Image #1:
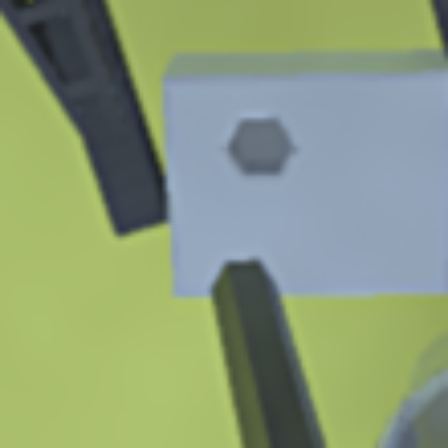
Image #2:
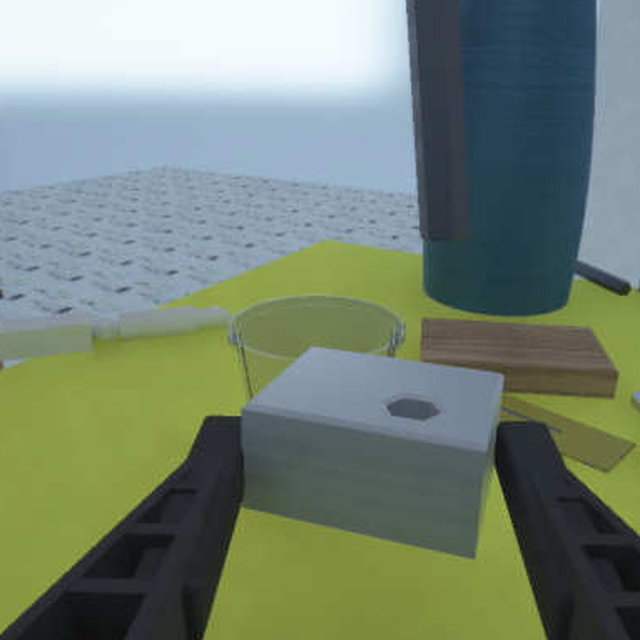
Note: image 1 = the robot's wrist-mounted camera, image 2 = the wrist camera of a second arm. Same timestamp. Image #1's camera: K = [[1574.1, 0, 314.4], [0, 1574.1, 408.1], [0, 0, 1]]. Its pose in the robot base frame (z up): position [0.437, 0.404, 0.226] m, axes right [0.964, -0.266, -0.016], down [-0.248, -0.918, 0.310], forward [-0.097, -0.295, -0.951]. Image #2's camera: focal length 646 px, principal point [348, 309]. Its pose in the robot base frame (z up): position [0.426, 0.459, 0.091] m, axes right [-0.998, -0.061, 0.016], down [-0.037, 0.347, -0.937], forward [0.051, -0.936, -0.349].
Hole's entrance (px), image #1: [260, 147]
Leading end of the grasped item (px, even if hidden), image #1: [243, 286]
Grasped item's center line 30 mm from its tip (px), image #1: [276, 417]
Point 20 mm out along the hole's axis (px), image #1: [251, 191]
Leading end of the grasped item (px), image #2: [444, 239]
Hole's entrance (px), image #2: [413, 406]
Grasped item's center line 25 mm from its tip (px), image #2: [434, 51]
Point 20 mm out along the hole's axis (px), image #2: [422, 262]
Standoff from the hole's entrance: 22 mm
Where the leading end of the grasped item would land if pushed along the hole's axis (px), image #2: [434, 382]
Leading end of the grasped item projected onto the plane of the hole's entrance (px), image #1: [252, 229]
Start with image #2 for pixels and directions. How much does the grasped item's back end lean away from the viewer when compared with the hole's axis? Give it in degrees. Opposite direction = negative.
6
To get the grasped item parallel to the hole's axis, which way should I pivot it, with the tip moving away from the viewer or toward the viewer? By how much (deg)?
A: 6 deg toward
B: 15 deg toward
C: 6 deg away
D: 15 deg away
C
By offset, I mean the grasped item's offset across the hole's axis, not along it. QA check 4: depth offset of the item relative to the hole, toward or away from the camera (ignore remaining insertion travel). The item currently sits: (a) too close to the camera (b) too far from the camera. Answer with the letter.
b
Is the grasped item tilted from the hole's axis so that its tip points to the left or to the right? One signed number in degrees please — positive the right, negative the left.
7
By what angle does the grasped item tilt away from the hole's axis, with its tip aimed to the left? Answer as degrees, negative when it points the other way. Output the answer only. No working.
-7
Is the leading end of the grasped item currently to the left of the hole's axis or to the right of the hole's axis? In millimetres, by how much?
Right, 3 mm
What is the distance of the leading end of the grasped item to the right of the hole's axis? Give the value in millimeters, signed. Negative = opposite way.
3
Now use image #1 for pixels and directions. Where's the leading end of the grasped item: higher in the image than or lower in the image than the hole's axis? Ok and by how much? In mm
Lower, 10 mm
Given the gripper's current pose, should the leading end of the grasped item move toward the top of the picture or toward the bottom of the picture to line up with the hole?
Up
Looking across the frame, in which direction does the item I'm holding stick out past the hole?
To the left.
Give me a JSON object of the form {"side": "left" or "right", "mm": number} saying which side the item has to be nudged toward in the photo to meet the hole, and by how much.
{"side": "right", "mm": 1}
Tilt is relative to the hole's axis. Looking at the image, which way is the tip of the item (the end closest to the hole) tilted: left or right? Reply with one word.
left
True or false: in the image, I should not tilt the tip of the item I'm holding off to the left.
True
